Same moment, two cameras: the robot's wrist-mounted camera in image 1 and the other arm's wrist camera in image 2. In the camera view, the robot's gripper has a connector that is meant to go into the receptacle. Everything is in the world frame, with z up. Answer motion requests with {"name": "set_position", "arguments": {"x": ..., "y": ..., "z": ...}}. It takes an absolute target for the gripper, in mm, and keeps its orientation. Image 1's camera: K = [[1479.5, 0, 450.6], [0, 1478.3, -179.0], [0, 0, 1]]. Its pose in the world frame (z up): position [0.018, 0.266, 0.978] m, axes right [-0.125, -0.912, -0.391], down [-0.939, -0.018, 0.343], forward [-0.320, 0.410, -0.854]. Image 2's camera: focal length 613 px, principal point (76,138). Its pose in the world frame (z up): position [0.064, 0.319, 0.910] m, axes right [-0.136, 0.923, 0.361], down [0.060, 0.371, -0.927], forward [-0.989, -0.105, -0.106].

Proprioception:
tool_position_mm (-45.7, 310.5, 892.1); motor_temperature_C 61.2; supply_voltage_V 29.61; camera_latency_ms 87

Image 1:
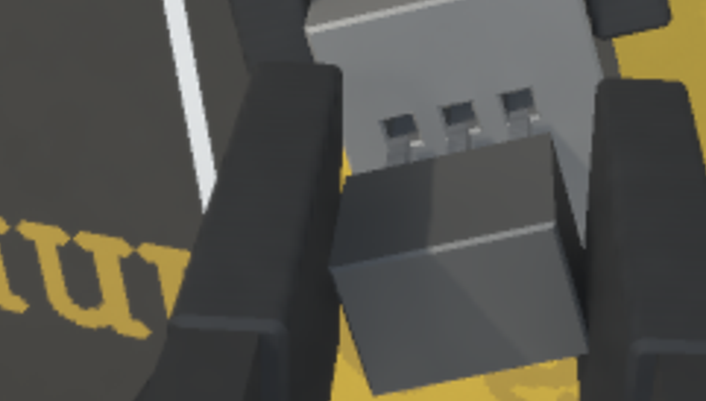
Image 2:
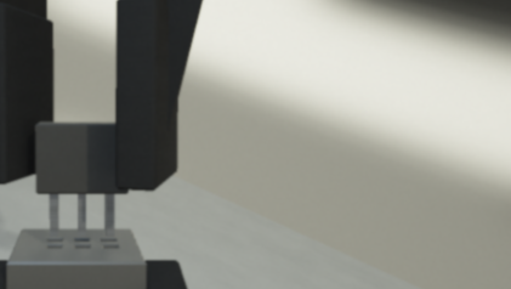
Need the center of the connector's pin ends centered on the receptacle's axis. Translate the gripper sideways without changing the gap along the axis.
{"name": "set_position", "arguments": {"x": -45.7, "y": 310.5, "z": 892.1}}
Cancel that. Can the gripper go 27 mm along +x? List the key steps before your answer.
Now at (-45.7, 310.5, 892.1)
Move by (27.0, 0.0, 0.0)
x: -45.7 + 27.0 = -18.7
y: 310.5 + 0.0 = 310.5
z: 892.1 + 0.0 = 892.1
Answer: {"name": "set_position", "arguments": {"x": -18.7, "y": 310.5, "z": 892.1}}
